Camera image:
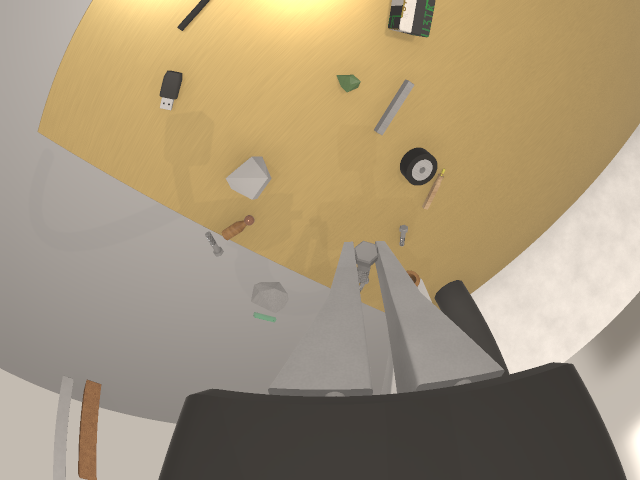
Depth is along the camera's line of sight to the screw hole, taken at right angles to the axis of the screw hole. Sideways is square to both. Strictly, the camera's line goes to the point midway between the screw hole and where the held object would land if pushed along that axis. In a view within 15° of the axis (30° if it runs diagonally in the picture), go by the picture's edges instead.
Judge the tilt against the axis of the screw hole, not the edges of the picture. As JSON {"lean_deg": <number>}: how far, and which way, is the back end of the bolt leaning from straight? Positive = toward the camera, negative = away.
{"lean_deg": 3}

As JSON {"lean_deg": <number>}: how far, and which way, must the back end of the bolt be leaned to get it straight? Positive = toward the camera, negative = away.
{"lean_deg": -3}

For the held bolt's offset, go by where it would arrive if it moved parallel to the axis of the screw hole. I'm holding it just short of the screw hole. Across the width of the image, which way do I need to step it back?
To the right.

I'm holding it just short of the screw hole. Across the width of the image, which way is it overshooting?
To the left.
